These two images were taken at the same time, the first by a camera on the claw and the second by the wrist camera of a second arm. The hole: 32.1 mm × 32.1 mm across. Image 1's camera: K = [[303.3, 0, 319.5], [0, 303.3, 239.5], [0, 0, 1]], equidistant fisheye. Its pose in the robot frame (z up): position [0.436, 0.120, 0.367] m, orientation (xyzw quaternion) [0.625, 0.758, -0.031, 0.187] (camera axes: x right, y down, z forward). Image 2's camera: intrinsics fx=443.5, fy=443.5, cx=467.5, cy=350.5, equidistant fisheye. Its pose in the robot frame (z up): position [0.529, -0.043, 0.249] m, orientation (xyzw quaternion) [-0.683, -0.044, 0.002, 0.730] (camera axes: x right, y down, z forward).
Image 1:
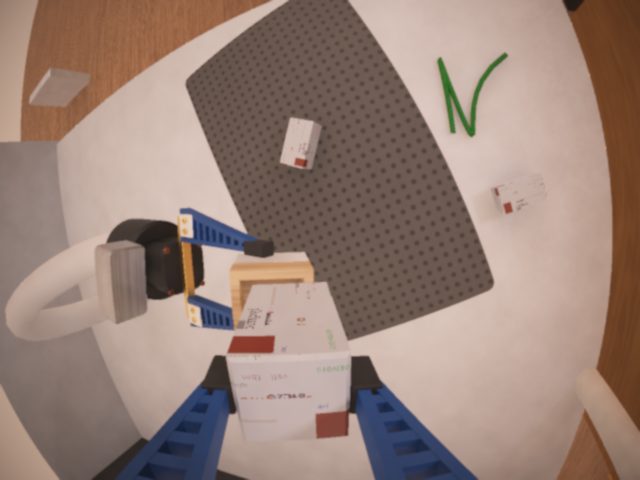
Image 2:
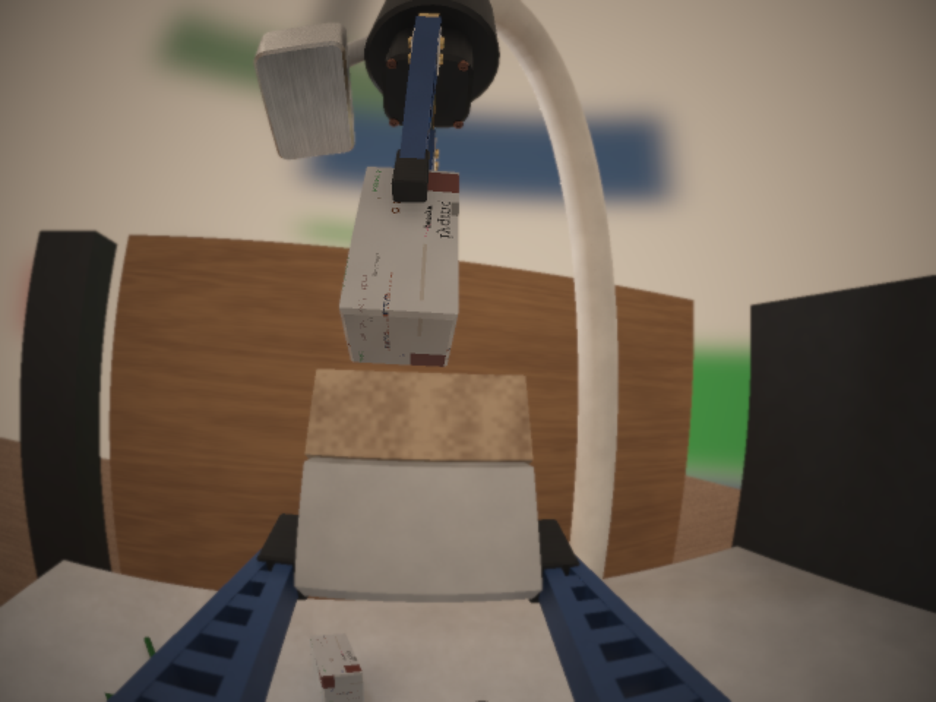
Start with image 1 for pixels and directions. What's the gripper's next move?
Swing the held piece's back end 3.9 degrees right, pivoting on its tip. Move the held piece 8.4 mm left and 6.4 mm away from the camera. Then slide it straight in.
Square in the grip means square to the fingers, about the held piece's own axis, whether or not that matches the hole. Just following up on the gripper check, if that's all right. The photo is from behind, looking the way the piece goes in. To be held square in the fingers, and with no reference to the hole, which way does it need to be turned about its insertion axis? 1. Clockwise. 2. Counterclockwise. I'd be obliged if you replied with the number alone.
1
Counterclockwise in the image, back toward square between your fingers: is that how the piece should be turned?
No
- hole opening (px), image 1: [272, 309]
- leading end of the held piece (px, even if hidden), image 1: [291, 316]
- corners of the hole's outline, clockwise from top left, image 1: [239, 280], [303, 278], [304, 335], [244, 337]
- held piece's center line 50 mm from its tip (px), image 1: [291, 386]
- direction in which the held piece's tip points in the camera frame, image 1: [-0.09, -0.17, 0.98]
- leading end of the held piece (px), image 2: [398, 343]
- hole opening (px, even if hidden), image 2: [419, 414]
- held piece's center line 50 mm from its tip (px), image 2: [409, 215]
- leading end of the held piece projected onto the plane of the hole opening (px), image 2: [393, 425]
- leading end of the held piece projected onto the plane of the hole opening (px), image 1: [288, 296]
